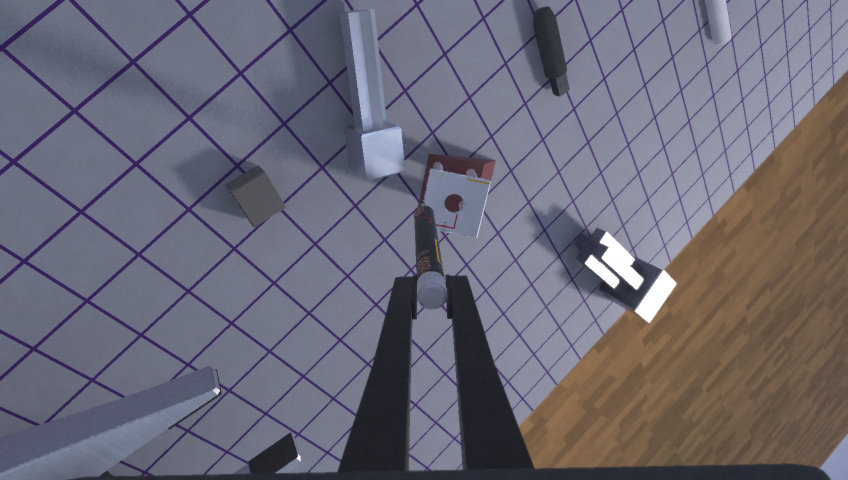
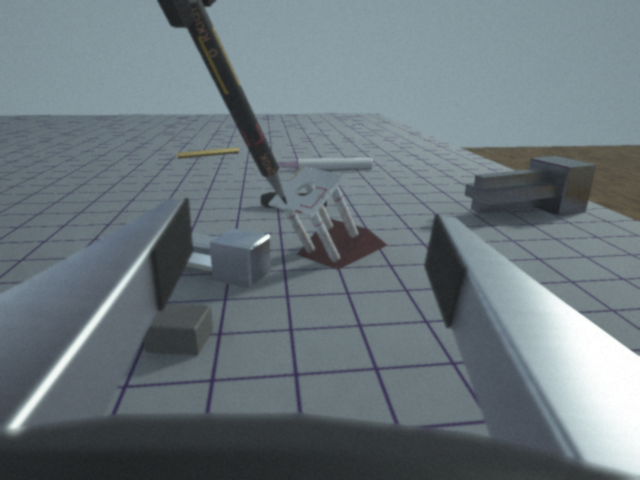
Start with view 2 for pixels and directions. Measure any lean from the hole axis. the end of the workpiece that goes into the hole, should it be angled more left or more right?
right
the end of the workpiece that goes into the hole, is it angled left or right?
left
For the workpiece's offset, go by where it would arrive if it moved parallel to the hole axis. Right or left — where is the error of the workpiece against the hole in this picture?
Left
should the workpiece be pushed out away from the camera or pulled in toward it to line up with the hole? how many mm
pushed out away from the camera, 9.5 mm
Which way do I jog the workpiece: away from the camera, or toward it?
away
